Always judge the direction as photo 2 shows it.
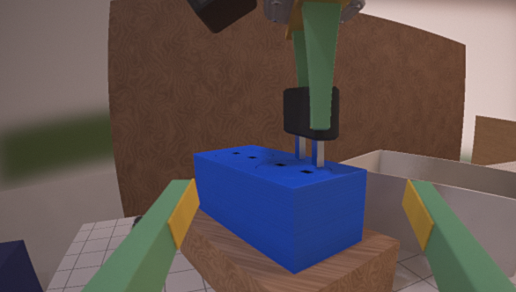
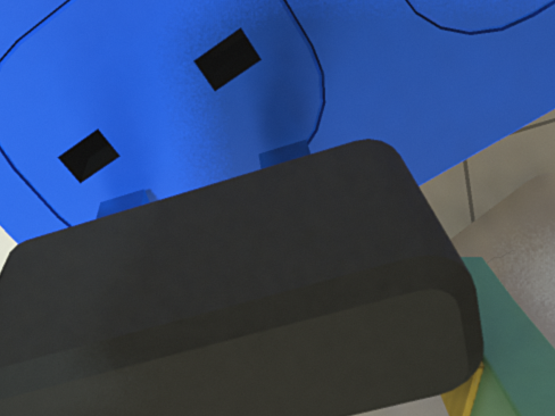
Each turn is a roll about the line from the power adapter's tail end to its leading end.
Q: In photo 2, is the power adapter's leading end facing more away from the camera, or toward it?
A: away
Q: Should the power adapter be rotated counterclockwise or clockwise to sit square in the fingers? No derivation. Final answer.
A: clockwise
